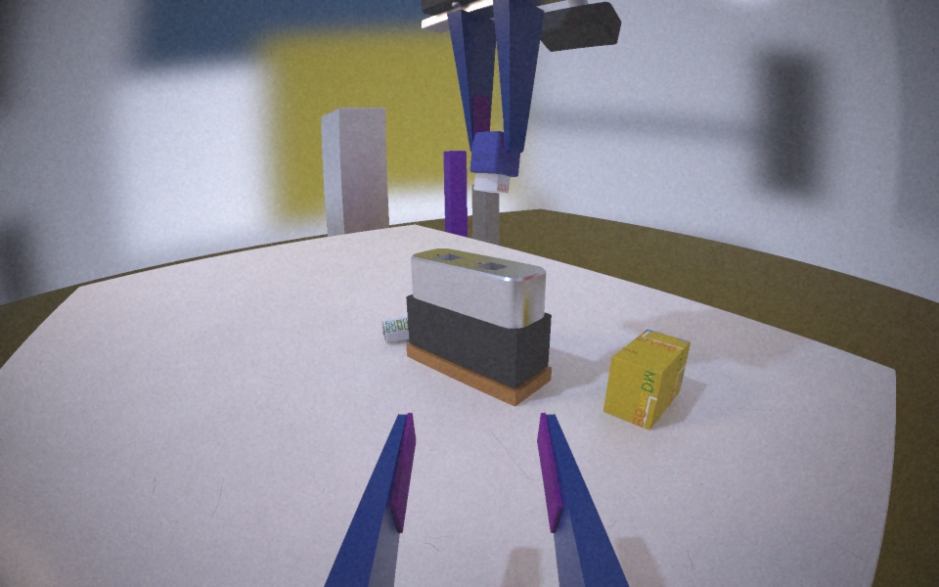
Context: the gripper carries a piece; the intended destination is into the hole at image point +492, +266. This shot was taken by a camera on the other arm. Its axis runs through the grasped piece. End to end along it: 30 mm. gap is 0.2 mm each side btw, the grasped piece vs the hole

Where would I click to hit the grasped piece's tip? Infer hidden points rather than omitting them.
[492, 191]
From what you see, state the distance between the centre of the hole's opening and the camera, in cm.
23.8 cm
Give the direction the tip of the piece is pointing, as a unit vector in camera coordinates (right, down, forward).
[-0.09, 0.97, 0.21]
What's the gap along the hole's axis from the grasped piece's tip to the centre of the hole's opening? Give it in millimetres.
44 mm
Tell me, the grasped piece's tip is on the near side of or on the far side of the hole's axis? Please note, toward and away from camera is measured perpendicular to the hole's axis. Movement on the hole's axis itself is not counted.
Near side
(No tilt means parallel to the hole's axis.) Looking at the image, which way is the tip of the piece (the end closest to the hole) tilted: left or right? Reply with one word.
left
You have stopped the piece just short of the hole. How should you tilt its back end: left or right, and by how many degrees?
Left, 6°
